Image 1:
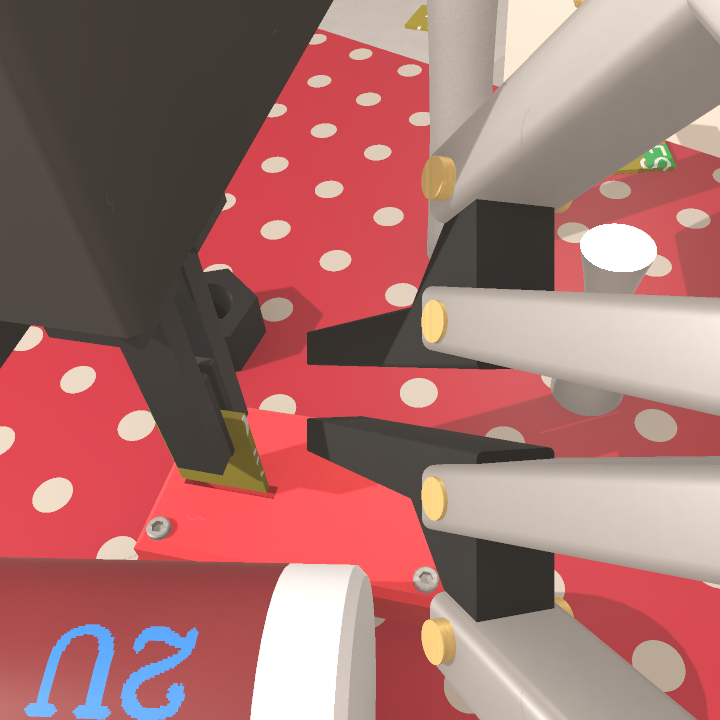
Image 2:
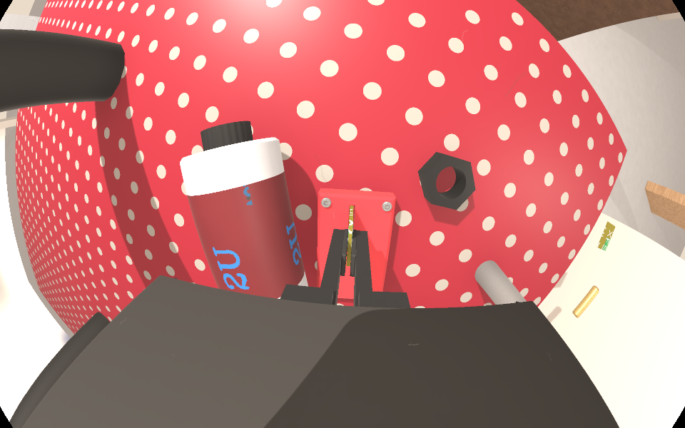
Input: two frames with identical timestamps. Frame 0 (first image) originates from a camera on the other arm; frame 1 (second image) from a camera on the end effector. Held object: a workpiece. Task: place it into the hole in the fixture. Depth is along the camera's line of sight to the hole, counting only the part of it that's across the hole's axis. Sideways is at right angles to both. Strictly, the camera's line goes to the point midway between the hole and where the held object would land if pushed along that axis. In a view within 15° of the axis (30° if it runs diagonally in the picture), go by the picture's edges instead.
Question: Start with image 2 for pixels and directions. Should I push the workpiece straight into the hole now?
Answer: No. Shift the workpiece 1.0 mm to the far side. Then slide it straight in.

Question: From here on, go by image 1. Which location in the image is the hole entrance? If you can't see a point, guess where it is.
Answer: (230, 485)

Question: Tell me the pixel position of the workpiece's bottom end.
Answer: (225, 482)

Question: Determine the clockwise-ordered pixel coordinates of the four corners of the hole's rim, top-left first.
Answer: (189, 471), (278, 487), (273, 499), (183, 483)

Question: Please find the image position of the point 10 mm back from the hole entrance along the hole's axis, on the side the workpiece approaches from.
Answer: (222, 464)

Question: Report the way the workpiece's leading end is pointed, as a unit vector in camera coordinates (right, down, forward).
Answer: [0.08, 0.66, 0.75]

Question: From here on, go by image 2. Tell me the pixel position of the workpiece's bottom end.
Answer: (350, 223)

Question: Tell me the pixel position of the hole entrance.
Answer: (351, 224)

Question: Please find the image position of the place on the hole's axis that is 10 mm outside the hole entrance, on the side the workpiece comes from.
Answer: (350, 230)

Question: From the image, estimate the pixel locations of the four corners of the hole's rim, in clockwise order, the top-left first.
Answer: (349, 204), (355, 205), (352, 242), (346, 242)

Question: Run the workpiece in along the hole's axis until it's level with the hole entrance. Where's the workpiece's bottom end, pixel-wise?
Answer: (350, 222)

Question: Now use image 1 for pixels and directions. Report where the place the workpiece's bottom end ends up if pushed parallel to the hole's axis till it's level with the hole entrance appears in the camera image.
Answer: (226, 485)

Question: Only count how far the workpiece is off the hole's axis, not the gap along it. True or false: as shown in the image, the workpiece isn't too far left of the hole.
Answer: False

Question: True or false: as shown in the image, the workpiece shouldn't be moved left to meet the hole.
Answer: True
